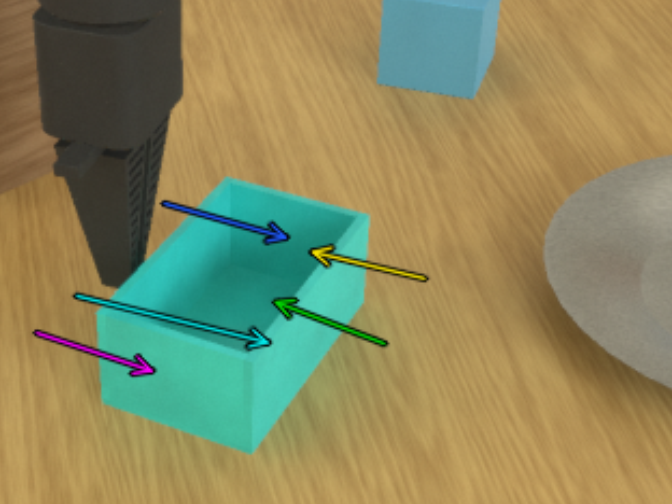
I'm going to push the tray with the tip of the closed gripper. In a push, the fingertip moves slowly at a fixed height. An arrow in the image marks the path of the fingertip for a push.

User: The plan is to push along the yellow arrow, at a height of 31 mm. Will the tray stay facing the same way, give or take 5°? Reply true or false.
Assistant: false

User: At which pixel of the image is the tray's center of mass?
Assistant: (238, 316)

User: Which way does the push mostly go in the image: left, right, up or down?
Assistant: left
